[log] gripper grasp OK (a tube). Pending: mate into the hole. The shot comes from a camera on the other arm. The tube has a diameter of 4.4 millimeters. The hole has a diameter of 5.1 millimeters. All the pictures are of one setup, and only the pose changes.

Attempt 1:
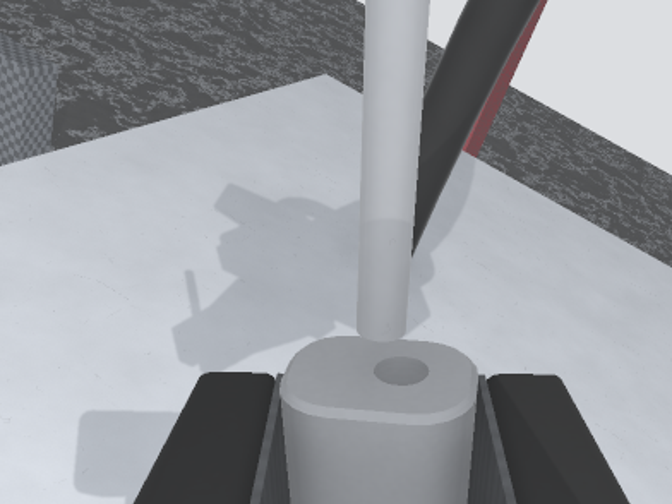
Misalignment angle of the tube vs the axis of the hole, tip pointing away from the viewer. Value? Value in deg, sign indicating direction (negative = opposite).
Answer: -1
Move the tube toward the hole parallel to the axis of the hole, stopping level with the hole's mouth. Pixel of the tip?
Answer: (381,365)
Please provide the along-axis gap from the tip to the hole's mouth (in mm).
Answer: 3.6

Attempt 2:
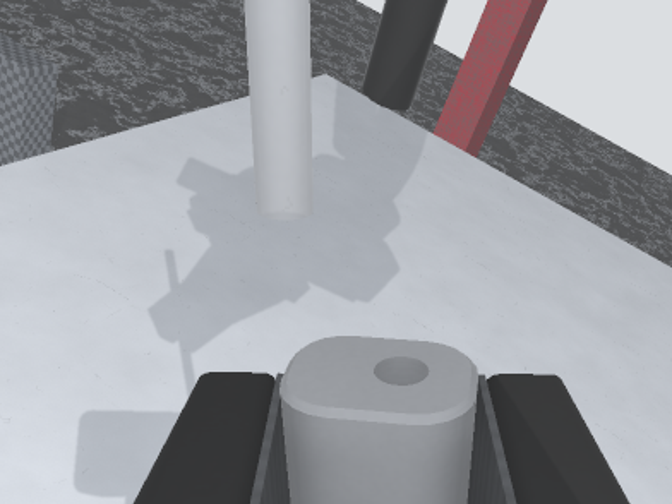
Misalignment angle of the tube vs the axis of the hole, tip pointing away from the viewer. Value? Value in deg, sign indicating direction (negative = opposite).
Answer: -3
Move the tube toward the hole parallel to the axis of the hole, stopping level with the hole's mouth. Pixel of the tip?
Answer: (298,372)
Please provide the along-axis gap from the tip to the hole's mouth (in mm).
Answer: 14.7

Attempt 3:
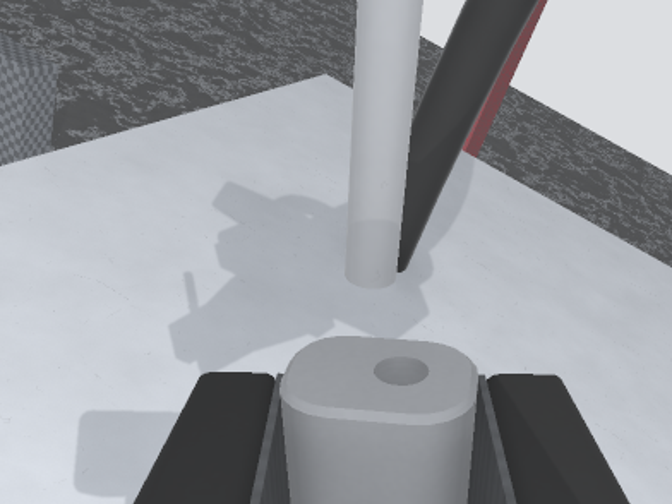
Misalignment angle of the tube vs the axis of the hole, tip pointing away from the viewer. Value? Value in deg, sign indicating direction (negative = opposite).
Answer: +5
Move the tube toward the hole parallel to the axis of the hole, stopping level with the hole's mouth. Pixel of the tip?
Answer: (371,360)
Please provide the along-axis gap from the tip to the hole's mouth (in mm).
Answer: 8.4

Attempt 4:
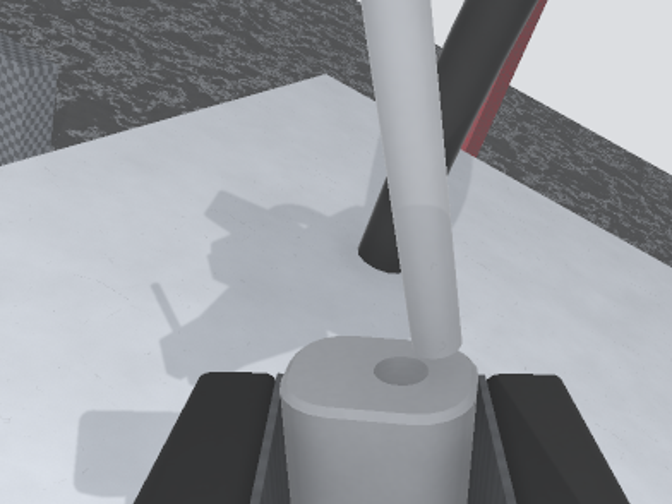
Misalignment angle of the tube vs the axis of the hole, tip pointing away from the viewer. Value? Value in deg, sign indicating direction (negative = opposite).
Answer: +7
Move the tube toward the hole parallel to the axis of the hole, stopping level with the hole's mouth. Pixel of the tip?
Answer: (435,372)
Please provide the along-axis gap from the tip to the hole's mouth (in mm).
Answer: 2.9
